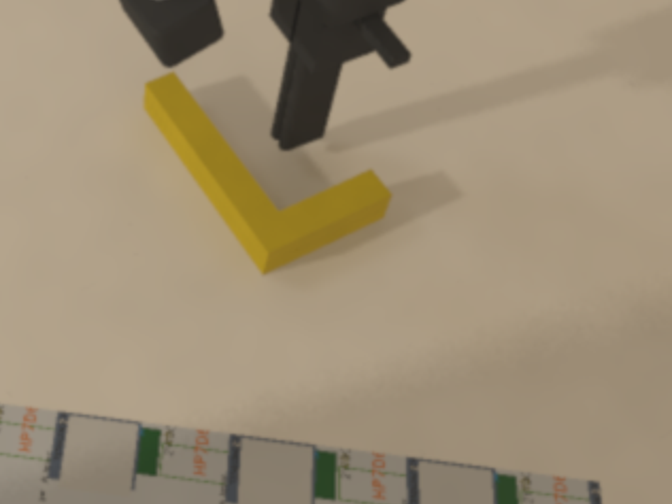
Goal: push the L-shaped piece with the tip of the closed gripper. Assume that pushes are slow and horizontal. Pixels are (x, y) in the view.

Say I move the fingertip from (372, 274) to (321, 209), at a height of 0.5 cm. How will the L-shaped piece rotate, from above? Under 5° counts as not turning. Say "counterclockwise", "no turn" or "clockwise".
counterclockwise
